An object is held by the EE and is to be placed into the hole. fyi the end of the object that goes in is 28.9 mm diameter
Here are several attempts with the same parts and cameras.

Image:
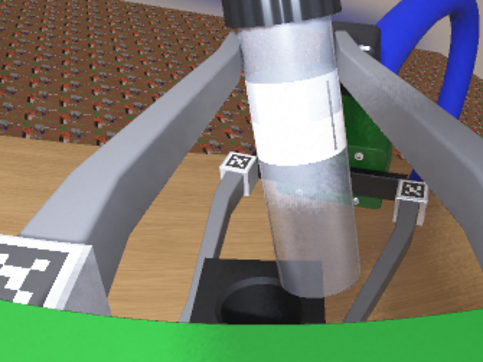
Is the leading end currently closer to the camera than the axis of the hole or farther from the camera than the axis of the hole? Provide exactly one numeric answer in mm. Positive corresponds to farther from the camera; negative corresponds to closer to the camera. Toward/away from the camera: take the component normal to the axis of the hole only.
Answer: 2.4

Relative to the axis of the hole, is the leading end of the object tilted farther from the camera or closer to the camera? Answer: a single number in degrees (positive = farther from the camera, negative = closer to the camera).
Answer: -9

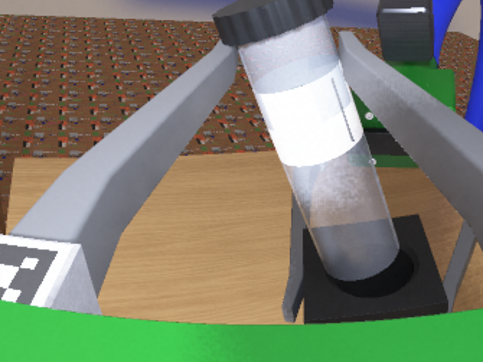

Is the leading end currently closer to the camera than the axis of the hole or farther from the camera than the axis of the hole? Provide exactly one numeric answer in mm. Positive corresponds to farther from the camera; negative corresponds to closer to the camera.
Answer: 2.8

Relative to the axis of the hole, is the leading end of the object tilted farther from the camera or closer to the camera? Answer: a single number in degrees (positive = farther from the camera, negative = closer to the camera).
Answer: -1

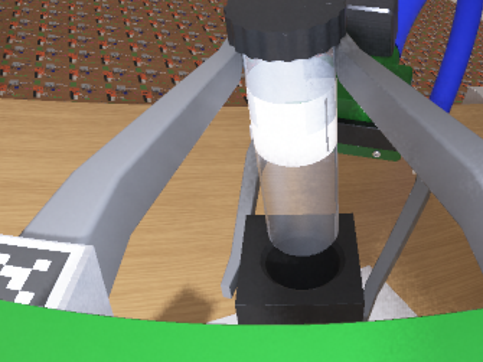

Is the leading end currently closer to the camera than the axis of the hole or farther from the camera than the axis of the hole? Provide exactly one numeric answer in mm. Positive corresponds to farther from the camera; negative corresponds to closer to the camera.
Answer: 7.6

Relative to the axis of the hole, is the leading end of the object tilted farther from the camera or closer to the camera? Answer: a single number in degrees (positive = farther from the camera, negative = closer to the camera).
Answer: 7

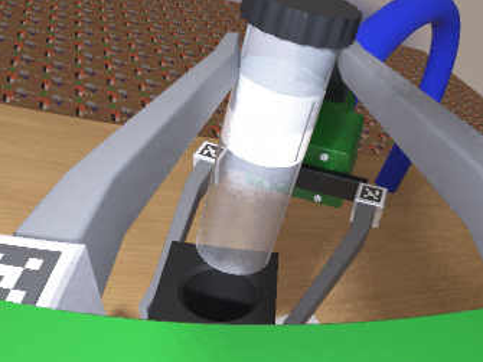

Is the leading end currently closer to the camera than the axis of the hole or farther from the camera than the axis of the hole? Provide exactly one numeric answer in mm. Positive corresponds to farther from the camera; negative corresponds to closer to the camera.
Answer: 0.7

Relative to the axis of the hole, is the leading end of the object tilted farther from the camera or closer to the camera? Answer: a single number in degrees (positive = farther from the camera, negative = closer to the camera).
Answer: 1

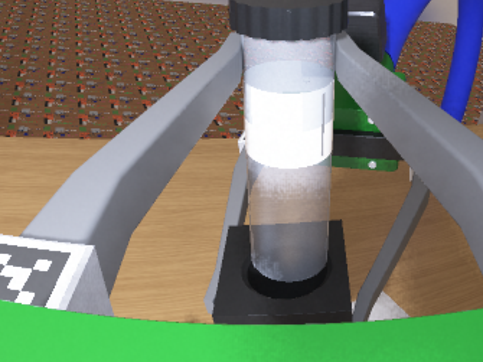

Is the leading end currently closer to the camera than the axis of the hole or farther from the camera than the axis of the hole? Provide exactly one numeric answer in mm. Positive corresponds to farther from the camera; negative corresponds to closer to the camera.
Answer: 2.5

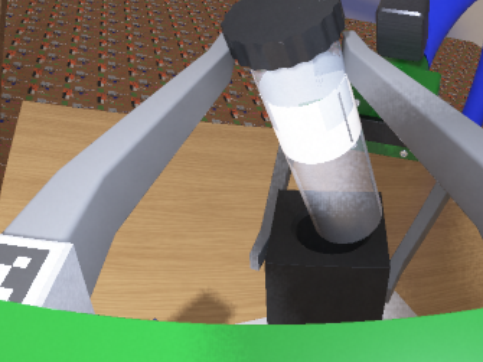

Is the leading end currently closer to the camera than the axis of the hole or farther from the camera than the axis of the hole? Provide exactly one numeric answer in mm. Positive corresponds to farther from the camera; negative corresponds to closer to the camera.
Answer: -1.1

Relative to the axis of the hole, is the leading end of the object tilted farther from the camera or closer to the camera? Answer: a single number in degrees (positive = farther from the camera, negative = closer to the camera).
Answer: 17

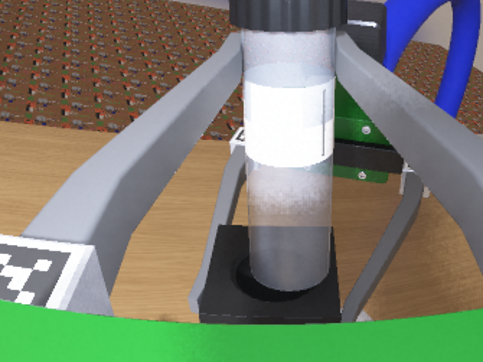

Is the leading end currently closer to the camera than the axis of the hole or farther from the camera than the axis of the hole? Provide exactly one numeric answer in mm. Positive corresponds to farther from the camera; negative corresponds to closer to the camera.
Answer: -2.3

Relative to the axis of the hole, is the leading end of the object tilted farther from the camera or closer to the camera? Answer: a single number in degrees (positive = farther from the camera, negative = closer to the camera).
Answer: -4
